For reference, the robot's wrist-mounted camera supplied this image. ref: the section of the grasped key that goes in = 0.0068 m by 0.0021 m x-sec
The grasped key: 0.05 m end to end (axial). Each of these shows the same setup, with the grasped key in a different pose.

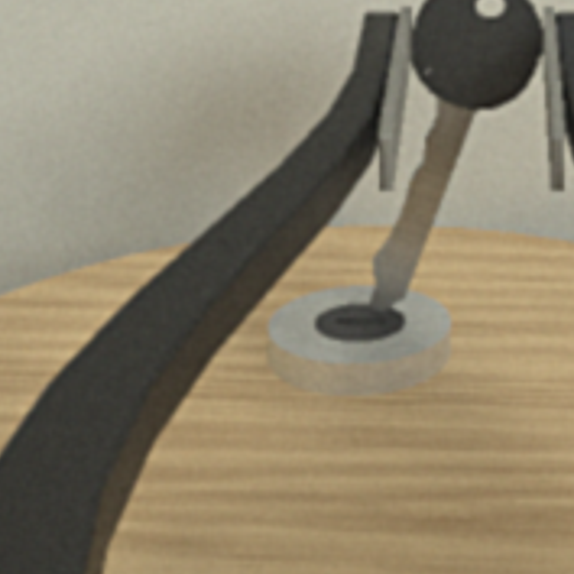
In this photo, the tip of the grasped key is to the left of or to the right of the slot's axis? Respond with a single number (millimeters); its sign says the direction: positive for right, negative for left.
2

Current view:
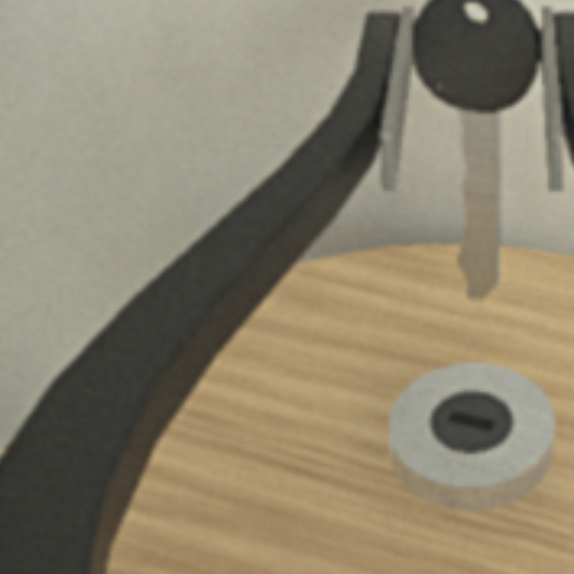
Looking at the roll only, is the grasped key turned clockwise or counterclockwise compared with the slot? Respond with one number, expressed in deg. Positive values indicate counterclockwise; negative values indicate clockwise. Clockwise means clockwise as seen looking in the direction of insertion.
6
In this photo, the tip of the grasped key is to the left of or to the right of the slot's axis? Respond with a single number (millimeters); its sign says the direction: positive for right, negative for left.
1

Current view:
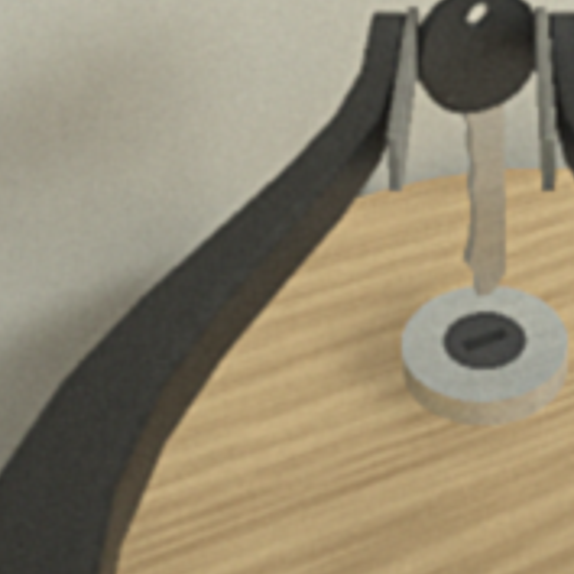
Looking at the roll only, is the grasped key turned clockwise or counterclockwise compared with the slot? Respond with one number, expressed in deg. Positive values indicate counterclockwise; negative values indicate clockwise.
0
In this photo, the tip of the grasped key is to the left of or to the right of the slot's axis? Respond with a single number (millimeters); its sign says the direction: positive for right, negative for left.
0
